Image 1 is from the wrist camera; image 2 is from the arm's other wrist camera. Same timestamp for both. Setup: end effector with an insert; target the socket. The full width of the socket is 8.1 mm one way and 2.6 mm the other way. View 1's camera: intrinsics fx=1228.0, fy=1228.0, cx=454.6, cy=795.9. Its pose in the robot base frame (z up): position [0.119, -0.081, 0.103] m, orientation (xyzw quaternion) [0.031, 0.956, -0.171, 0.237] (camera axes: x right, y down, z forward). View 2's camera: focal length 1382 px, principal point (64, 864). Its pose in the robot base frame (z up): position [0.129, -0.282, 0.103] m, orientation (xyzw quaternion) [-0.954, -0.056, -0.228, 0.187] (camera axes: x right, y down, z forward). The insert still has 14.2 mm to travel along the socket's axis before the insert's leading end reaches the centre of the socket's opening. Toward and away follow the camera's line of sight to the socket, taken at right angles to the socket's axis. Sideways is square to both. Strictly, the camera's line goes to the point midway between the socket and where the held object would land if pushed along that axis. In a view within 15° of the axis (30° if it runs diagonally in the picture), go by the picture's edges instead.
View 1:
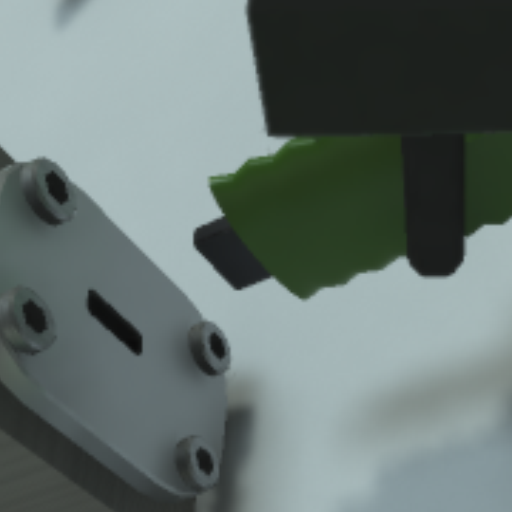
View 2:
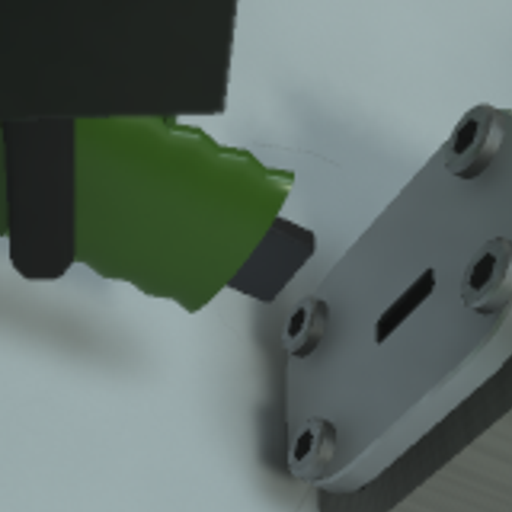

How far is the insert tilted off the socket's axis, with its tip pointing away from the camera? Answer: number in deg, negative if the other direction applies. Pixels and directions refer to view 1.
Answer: -1

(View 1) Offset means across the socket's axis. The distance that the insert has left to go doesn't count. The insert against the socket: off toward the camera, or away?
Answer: away
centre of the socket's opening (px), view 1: (115, 323)
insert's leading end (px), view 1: (215, 261)
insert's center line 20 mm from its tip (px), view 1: (375, 192)
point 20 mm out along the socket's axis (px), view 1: (261, 263)
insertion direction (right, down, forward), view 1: [-0.89, 0.14, 0.44]
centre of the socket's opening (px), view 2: (404, 306)
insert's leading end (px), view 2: (291, 269)
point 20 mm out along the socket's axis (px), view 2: (236, 230)
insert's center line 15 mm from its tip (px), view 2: (155, 209)
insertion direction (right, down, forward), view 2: [0.89, 0.19, 0.41]
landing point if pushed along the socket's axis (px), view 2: (409, 322)
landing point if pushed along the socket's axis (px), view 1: (115, 303)

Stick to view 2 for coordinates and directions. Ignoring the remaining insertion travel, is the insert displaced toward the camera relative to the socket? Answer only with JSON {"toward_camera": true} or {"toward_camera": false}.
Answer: {"toward_camera": true}
